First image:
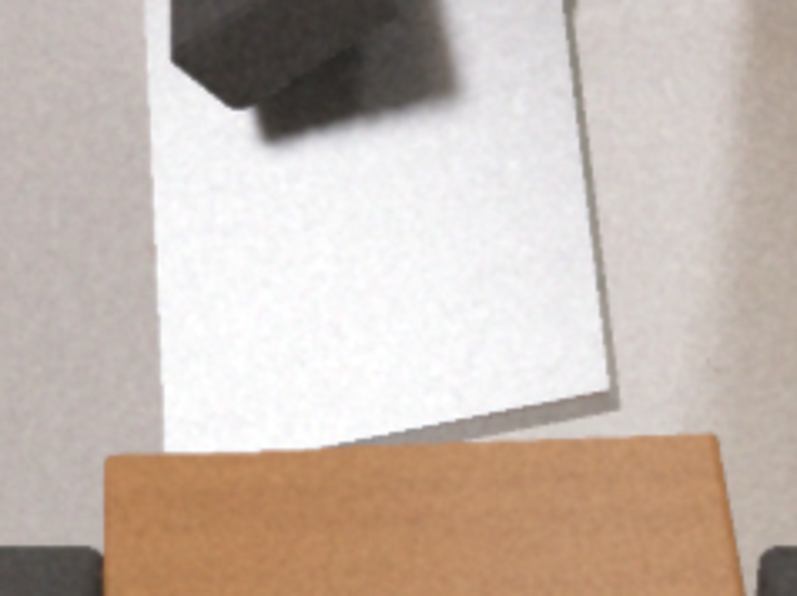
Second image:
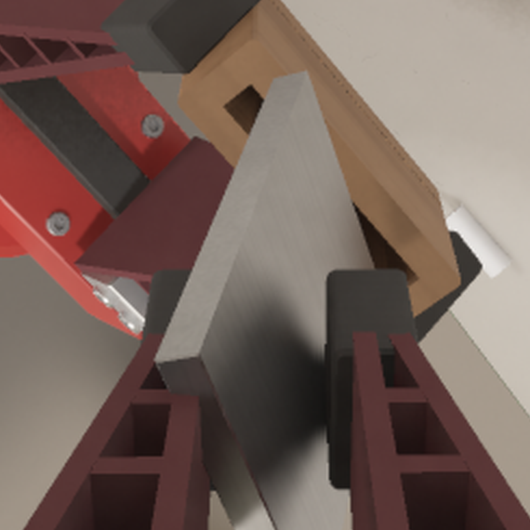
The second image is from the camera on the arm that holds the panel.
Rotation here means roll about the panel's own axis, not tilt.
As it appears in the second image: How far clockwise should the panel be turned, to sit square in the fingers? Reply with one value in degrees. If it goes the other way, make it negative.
19
